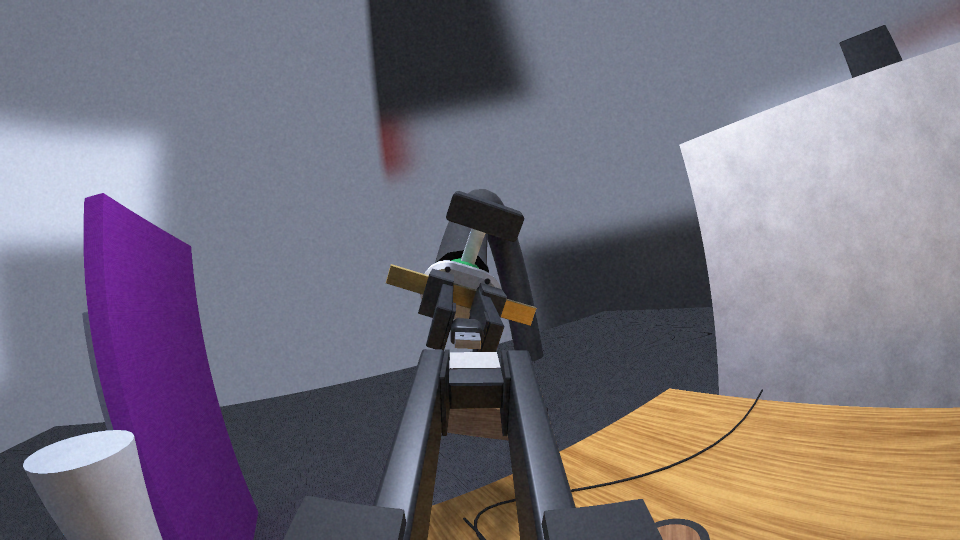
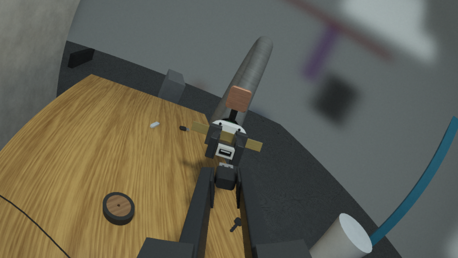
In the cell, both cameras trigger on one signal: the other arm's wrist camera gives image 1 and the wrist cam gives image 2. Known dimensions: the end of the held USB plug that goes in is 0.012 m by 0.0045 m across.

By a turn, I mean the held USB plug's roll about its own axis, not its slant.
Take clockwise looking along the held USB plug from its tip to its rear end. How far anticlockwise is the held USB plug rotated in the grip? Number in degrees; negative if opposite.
14

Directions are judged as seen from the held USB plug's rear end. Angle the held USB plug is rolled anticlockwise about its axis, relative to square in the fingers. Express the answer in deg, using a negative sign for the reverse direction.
-14

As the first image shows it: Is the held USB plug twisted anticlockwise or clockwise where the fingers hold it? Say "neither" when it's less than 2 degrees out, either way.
anticlockwise
